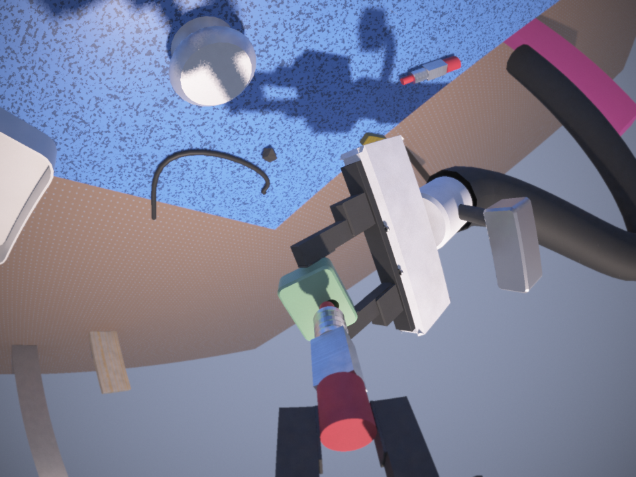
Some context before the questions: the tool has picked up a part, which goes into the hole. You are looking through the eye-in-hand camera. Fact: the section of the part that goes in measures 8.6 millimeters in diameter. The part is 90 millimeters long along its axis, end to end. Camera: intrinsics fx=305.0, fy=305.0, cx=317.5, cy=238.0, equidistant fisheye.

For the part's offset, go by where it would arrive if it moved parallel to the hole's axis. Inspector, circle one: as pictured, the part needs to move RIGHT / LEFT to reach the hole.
Right
